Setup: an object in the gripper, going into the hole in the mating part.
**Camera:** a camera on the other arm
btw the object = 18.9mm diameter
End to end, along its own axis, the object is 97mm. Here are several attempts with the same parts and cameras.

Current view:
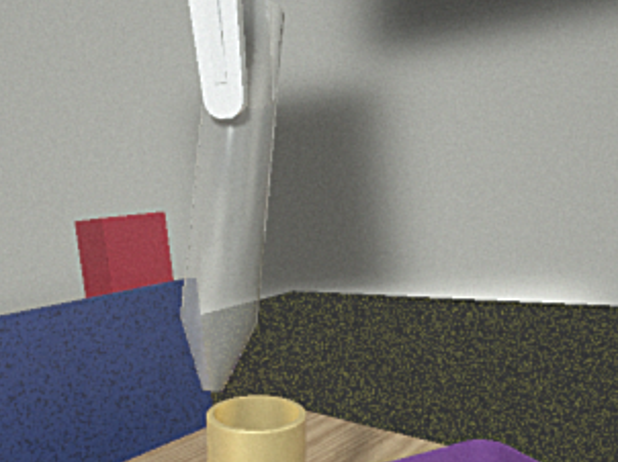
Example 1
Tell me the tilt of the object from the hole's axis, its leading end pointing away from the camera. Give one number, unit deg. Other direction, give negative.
-13

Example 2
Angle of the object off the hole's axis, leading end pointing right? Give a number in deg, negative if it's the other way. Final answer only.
-6

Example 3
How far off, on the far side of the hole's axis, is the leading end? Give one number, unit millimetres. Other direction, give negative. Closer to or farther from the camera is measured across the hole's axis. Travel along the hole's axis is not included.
7.9
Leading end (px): (212, 390)

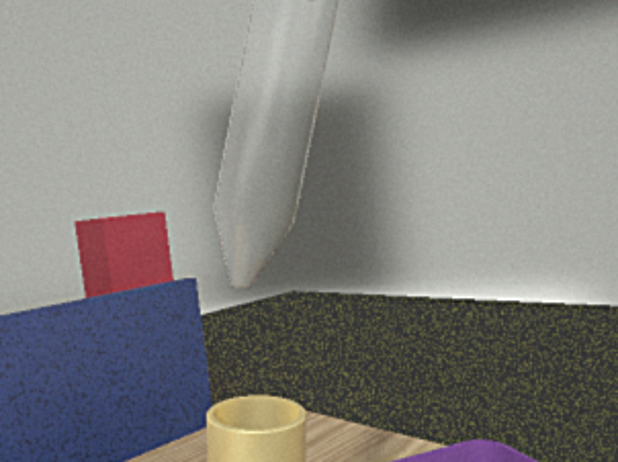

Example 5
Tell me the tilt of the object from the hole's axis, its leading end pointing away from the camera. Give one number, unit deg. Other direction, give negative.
-1

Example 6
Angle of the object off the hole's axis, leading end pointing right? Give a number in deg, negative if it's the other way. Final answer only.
-12

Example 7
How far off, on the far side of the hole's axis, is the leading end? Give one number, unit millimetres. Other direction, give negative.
5.1
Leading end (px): (239, 287)

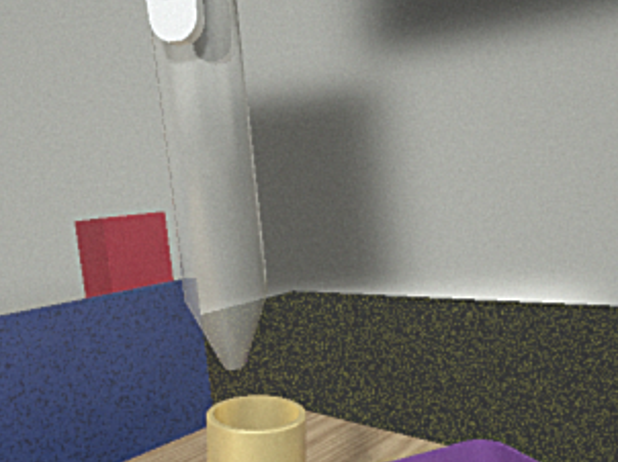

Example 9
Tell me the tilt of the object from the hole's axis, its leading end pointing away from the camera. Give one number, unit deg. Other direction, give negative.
1

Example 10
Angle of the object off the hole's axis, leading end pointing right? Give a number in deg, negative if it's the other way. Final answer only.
5

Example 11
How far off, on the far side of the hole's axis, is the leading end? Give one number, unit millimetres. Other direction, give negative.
1.2
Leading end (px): (234, 366)

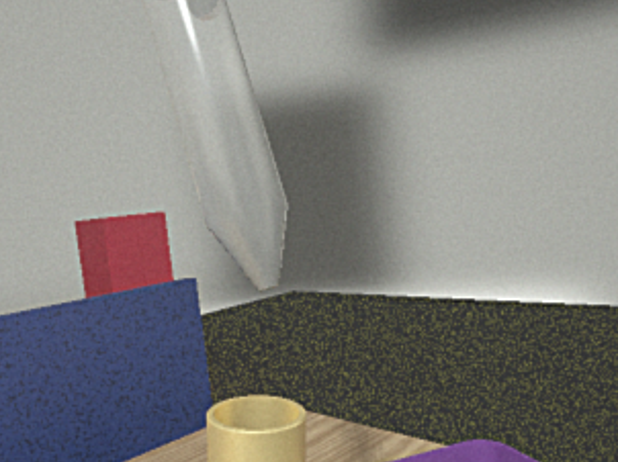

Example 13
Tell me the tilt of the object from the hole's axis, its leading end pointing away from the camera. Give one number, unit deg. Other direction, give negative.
-12

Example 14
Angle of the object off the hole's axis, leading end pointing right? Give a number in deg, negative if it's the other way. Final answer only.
16

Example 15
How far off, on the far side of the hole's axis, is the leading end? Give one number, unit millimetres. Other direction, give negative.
-1.1
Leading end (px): (268, 288)

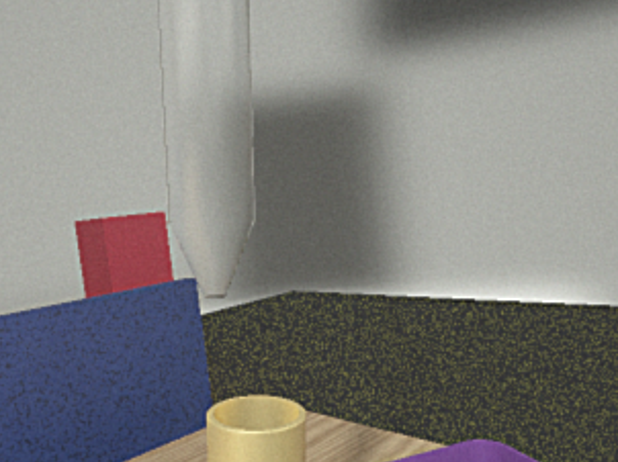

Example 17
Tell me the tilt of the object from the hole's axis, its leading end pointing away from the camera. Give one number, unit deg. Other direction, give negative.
3

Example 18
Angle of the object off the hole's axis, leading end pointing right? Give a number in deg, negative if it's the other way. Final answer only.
1

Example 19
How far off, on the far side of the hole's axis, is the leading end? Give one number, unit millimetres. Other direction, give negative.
-0.7
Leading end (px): (214, 296)

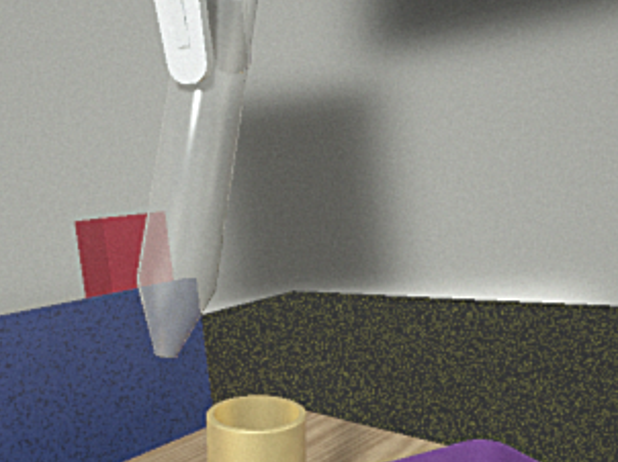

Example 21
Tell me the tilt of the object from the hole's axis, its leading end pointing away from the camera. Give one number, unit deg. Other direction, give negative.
-14

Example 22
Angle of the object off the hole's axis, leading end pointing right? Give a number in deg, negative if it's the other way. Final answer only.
-10

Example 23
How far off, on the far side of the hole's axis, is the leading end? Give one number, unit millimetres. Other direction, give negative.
6.0
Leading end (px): (165, 356)
